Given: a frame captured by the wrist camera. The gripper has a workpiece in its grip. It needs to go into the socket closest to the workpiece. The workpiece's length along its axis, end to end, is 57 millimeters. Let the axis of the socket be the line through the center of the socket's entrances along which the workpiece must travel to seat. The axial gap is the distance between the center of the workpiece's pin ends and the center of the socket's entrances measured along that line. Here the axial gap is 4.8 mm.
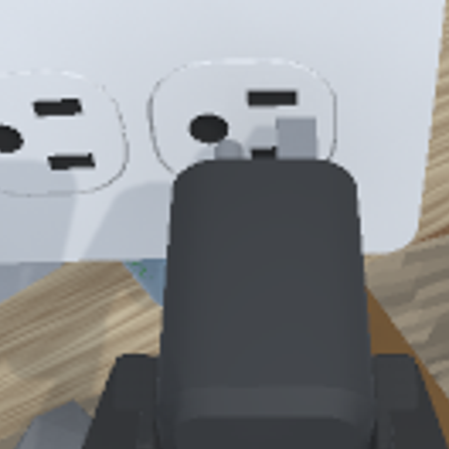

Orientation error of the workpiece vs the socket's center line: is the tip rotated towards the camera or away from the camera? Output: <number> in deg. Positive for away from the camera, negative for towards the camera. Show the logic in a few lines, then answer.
Tip at (264, 147)
50 mm back along its center line: (265, 417)
If it were straight, that would be at (264, 410)
The difference has a component of 7.4 px away from the camera
At about 3.85 px/mm, that's 7.4 / 3.85 = 1.9 mm
Its rear end leans asin(1.9 / 50) = 2° that way, so its tip points towards the camera
=> -2
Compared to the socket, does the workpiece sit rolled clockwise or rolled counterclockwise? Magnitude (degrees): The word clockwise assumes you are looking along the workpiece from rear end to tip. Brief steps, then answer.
Across its tip, its midline runs from (214, 148) to (313, 147)
Matched to the socket, that would run from (214, 149) to (313, 146)
So it's rolled about 2° clockwise
=> 2 deg clockwise
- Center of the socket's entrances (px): (243, 128)
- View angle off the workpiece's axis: 45 deg
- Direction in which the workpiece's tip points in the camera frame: [0.02, -0.81, 0.59]
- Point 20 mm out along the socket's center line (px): (241, 213)
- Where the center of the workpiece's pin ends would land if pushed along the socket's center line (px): (263, 128)
